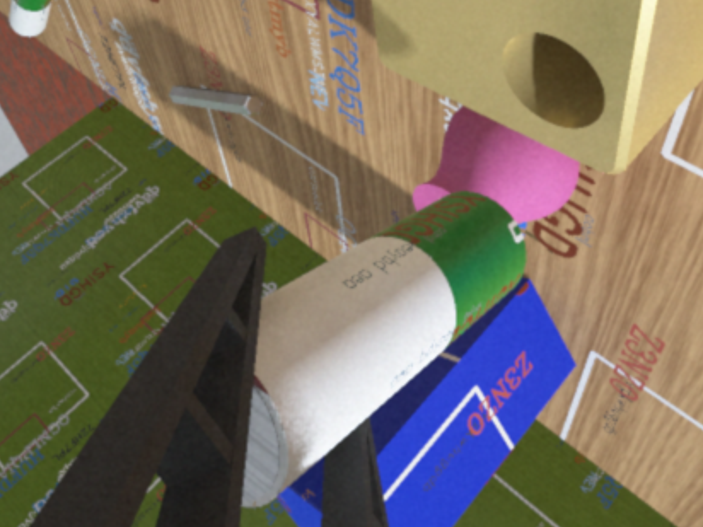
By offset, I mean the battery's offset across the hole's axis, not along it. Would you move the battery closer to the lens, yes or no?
Yes

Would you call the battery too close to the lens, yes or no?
No

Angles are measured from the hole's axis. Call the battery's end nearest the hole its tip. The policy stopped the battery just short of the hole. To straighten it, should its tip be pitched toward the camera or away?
Its tip should be pitched toward the camera.

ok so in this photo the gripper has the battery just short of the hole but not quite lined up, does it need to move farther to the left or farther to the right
farther to the left

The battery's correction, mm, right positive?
-10 mm
